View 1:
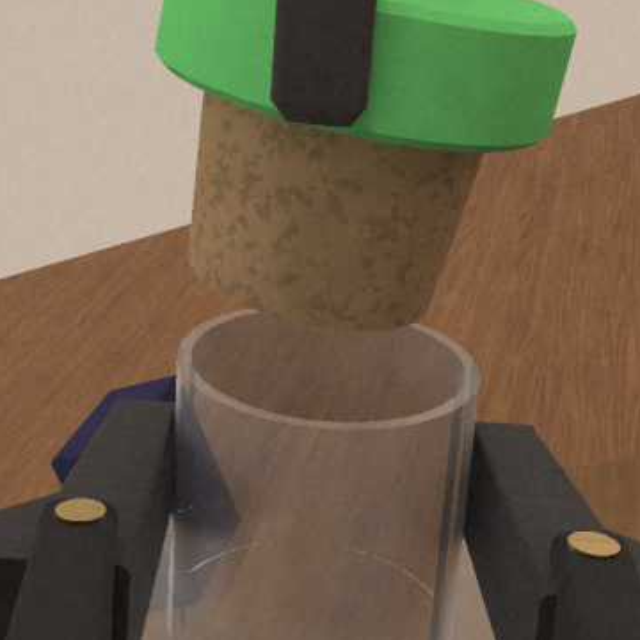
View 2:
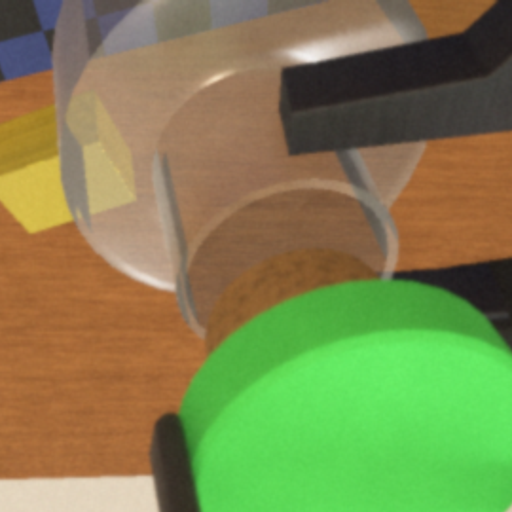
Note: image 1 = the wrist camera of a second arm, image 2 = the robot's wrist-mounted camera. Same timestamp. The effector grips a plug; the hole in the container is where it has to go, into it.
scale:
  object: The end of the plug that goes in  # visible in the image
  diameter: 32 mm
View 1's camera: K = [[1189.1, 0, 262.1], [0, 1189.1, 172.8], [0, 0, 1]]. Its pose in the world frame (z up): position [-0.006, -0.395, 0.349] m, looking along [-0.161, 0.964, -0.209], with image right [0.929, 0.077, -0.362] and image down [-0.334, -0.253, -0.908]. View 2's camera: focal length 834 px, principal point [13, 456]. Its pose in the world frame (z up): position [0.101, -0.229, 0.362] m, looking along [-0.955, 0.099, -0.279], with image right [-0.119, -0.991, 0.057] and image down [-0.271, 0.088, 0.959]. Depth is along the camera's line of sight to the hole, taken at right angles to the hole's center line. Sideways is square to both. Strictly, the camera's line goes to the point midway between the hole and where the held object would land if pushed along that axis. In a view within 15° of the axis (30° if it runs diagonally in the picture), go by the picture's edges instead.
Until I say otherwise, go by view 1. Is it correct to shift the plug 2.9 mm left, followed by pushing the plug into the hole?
Not yet. That move goes the wrong way. Swing the plug's back end 8° left, pivoting on its leading end. Move the plug 2.9 mm right. Then slide it straight in.
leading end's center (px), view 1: [308, 277]
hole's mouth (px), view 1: [327, 359]
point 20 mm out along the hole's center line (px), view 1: [339, 198]
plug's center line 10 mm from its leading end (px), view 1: [326, 197]
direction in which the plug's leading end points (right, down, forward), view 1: [-0.19, 0.94, 0.27]
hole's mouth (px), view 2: [284, 275]
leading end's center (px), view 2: [294, 329]
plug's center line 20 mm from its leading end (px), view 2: [328, 405]
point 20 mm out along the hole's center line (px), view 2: [312, 357]
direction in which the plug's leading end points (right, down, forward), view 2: [0.01, -0.66, 0.75]
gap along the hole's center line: 10.1 mm
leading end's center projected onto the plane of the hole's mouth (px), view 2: [281, 289]
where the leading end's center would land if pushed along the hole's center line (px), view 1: [303, 356]
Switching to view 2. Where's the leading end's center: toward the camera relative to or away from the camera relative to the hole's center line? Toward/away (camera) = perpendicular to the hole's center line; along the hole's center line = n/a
away
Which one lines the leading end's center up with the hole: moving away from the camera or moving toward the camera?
toward
